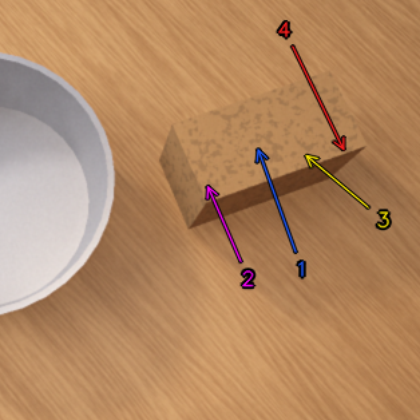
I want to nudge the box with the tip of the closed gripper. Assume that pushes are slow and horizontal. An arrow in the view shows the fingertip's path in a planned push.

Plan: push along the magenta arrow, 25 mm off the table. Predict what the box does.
It slides, and turns clockwise by about 15° (seen from above).
